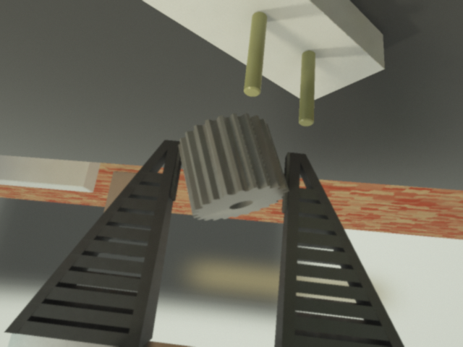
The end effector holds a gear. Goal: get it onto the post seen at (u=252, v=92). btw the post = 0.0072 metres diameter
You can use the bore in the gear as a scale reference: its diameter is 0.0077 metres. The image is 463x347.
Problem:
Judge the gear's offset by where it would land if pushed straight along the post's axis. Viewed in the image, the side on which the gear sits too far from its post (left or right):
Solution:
Left
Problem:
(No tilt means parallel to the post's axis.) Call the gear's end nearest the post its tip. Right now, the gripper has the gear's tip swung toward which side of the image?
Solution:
Left
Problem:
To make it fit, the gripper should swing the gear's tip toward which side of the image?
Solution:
Right
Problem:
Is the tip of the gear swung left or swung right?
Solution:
It's swung left.
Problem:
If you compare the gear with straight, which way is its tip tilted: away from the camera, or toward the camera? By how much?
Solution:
Away from the camera, 3 degrees
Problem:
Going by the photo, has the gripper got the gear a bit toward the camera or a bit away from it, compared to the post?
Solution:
A bit toward the camera, 19 mm.
